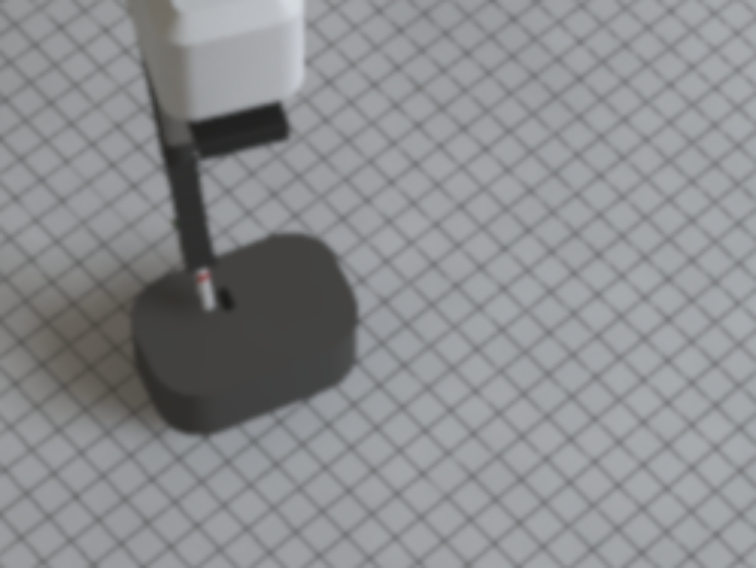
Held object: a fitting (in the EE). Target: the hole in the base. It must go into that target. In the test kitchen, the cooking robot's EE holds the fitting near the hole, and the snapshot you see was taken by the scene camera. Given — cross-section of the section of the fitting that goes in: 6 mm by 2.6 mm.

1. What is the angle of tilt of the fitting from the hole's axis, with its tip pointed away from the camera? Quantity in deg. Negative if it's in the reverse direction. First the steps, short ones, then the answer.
Tip at (206, 301)
30 mm back along its center line: (190, 213)
If it were straight, that would be at (203, 234)
The difference has a component of 23.6 px away from the camera
At about 3.65 px/mm, that's 23.6 / 3.65 = 6.5 mm
Its top leans asin(6.5 / 30) = 13° that way, so its tip points towards the camera
=> -13

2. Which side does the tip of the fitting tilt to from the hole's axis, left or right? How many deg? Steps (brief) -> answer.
Tip at (206, 301)
30 mm back along its center line: (190, 213)
If it were straight, that would be at (203, 234)
The difference has a component of 12.4 px left
At about 4.3 px/mm, that's 12.4 / 4.3 = 2.9 mm
Its top leans asin(2.9 / 30) = 6° that way, so its tip points right
=> right, 6°

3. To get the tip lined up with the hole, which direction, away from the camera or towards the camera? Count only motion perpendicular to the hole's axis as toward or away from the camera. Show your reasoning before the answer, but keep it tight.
Tip at (206, 301), hole at (225, 299)
Gap along the axis ≈ 2.4 mm
Pushed straight in, it lands at (207, 306)
Its miss has a component of 5.8 px towards the camera
Scale that way ≈ 3.54 px/mm
Offset = 5.8 / 3.54 = 1.6 mm
=> away

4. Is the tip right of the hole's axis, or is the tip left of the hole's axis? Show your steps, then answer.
Tip at (206, 301), hole at (225, 299)
Gap along the axis ≈ 2.4 mm
Pushed straight in, it lands at (207, 306)
Its miss has a component of 18.5 px left
Scale that way ≈ 4.12 px/mm
Offset = 18.5 / 4.12 = 4.5 mm
=> left
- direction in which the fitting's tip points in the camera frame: [0.07, 0.61, 0.79]
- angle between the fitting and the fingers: 14°
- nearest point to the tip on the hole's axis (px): (225, 294)
